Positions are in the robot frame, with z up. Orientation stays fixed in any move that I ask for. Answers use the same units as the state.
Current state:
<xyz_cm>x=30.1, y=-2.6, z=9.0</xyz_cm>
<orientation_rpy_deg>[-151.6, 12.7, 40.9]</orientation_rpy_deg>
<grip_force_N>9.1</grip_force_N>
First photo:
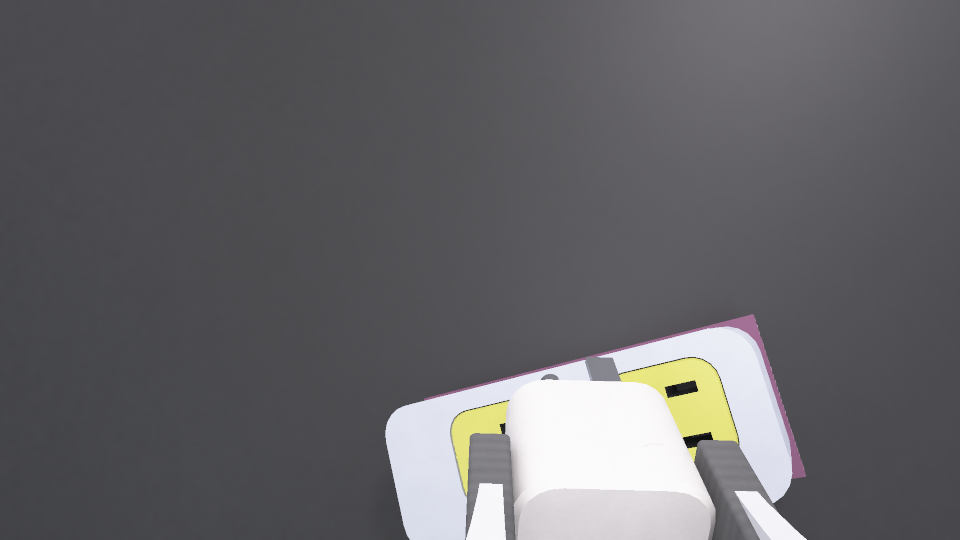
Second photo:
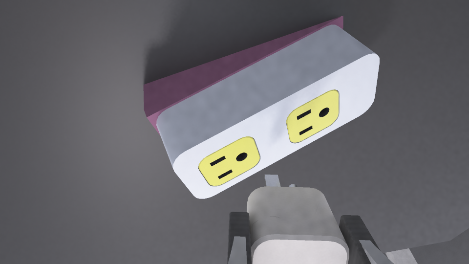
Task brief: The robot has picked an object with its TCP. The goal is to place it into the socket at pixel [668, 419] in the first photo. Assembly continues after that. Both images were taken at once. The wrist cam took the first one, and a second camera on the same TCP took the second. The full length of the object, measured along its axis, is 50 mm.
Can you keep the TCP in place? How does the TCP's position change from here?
x=0.0, y=0.0, z=0.0
